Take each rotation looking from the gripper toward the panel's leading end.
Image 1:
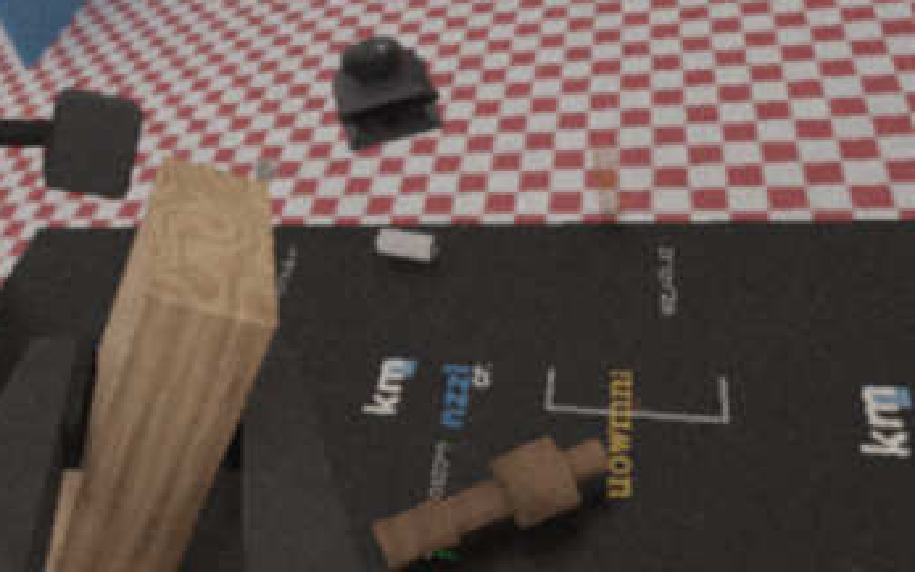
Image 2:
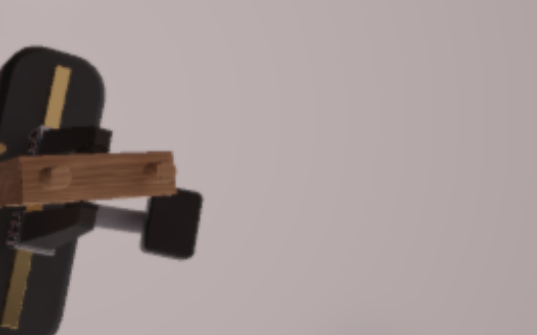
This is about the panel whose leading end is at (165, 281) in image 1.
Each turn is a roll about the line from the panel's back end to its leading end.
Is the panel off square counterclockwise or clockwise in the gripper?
Clockwise
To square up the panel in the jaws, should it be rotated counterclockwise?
Yes
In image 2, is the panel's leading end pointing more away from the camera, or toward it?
Toward
